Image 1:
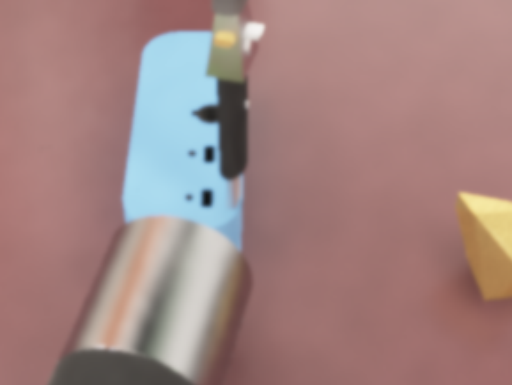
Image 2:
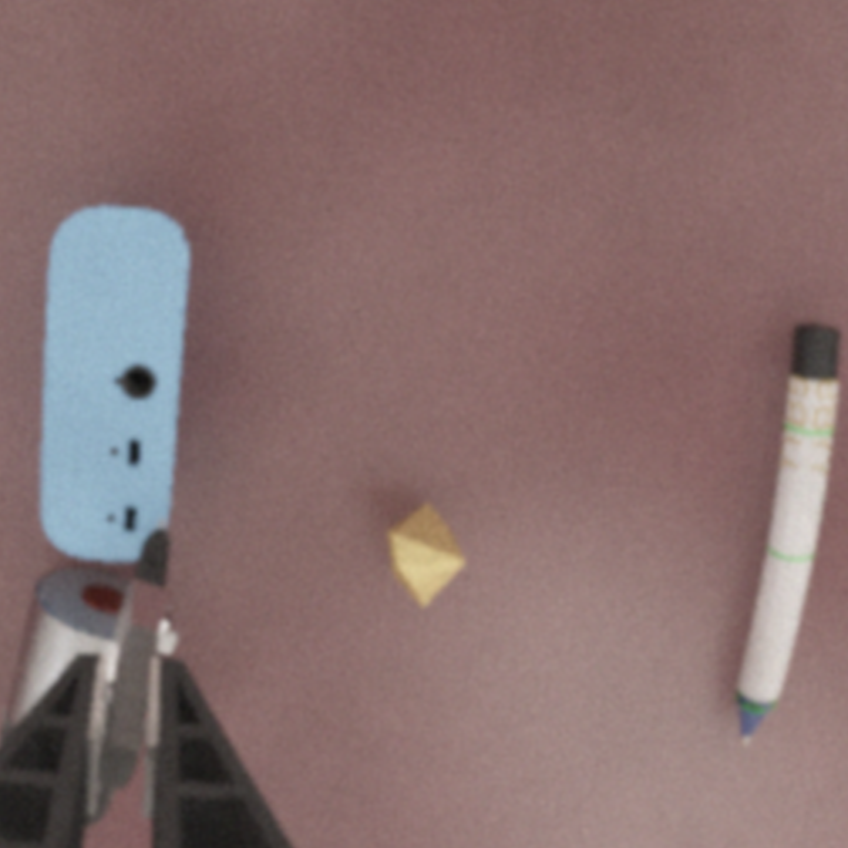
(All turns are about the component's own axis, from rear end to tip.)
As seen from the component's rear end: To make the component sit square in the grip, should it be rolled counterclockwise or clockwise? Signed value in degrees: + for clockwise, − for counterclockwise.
-15
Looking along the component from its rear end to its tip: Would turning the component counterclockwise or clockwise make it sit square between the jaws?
counterclockwise
